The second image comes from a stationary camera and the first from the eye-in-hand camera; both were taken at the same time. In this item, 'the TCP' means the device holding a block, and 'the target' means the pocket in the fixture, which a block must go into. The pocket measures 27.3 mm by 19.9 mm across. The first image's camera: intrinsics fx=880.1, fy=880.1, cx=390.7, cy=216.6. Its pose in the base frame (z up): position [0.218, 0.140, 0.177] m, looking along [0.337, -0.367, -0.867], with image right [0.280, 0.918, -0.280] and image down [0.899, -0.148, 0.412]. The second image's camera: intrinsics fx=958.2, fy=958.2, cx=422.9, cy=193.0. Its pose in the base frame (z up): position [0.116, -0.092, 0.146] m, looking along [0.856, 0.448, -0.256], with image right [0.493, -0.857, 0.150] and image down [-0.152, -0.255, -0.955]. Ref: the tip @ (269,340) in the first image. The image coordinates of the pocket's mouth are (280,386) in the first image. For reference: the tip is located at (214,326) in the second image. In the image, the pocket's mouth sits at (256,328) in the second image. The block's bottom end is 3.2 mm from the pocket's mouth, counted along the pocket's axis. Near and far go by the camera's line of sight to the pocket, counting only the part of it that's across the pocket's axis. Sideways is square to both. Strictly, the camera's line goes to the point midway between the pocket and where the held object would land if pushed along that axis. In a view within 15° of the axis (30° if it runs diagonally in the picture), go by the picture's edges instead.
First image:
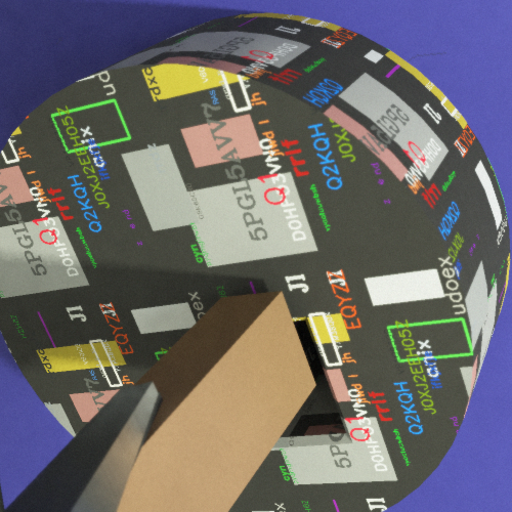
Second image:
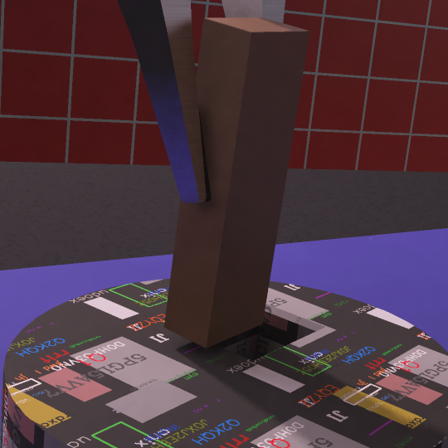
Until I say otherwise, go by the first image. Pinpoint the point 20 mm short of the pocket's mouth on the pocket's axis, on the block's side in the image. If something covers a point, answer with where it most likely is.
(237,449)

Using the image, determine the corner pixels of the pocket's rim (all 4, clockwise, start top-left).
(215,333), (302,323), (344,437), (260,443)

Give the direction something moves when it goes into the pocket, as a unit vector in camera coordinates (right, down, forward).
[0.28, -0.41, 0.87]

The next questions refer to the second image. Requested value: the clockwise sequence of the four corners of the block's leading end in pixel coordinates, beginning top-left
(163,327), (222,305), (262,324), (206,348)

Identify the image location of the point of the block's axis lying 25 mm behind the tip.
(228,233)

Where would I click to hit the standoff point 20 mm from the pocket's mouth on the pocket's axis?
(264,256)

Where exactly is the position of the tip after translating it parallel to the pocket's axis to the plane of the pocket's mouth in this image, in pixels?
(213,337)

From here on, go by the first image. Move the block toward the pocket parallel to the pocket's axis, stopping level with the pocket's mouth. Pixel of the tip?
(275,332)

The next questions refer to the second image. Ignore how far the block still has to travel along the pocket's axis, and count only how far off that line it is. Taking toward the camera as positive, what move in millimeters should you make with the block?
-7.5 mm

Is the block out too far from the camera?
No

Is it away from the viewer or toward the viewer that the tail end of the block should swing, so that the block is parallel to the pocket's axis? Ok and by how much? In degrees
2.1° away

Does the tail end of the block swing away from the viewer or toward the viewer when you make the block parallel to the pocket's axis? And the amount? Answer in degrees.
2.1° away

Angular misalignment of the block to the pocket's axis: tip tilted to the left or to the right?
left

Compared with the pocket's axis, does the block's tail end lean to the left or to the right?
right
